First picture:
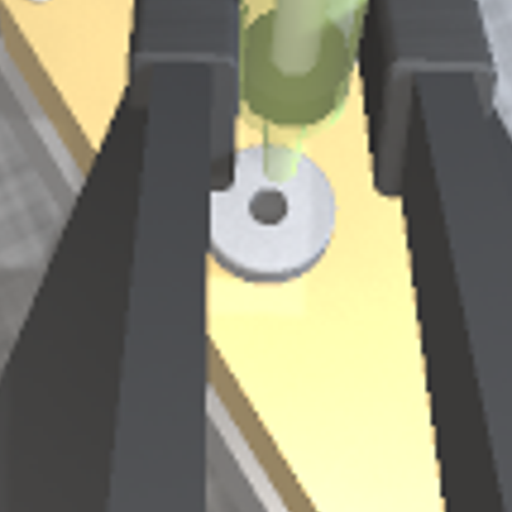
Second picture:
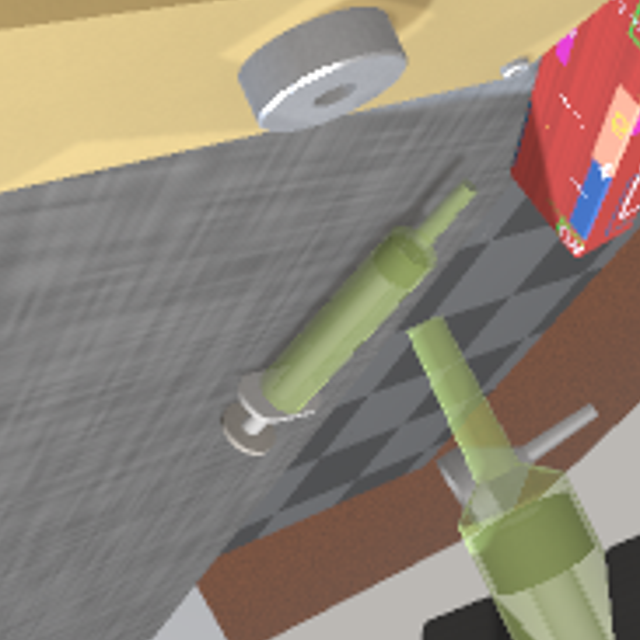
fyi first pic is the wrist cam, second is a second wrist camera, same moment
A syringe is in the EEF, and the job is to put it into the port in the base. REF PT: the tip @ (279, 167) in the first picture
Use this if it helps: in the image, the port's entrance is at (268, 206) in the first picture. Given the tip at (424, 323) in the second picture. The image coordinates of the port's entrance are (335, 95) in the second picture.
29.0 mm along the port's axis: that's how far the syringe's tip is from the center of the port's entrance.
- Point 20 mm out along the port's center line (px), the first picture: (276, 155)
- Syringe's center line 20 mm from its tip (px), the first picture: (289, 92)
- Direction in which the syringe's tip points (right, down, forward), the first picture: [-0.05, 0.44, 0.90]
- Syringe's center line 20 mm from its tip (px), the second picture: (507, 490)
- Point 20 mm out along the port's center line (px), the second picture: (406, 249)
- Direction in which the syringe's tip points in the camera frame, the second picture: [-0.44, -0.89, 0.09]
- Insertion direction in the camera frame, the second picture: [-0.42, -0.90, 0.15]
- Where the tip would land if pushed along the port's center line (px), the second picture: (316, 90)
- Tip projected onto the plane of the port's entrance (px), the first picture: (267, 241)

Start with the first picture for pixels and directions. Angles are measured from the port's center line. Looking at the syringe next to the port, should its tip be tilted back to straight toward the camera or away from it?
Its tip should be tilted back away from the camera.

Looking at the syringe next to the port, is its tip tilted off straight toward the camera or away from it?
Its tip is tilted off toward the camera.

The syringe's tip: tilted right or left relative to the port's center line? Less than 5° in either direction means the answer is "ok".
ok

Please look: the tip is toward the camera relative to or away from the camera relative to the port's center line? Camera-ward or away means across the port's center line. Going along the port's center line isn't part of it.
Toward

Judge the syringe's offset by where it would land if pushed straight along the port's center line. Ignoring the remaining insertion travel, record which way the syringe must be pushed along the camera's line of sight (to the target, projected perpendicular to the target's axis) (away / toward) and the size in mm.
Away, 5.1 mm

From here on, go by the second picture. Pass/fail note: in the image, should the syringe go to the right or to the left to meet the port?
To the right

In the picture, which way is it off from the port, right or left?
left
